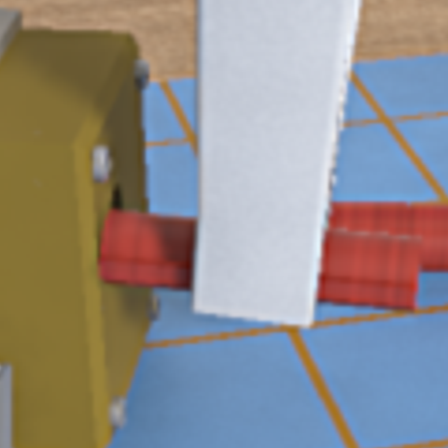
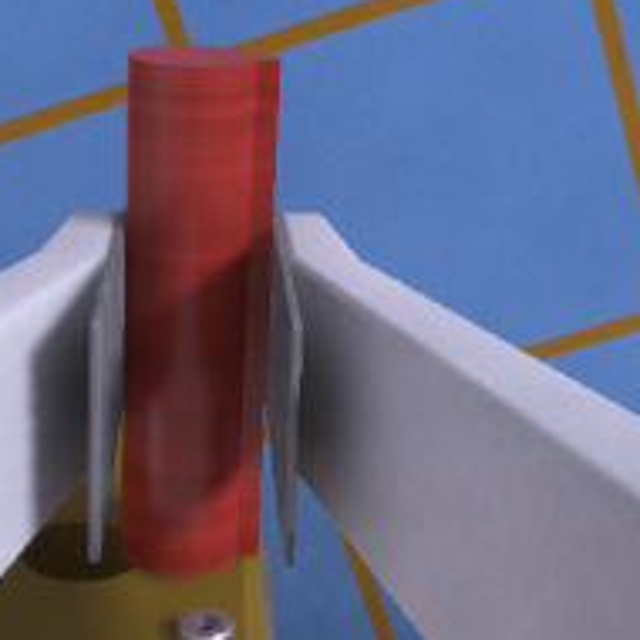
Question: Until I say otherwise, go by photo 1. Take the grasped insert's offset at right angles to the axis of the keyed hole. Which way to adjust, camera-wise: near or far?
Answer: Far.
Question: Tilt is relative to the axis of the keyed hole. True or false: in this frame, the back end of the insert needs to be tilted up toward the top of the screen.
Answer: True
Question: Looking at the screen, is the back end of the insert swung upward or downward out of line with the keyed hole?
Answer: downward
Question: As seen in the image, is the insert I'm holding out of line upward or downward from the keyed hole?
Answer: downward
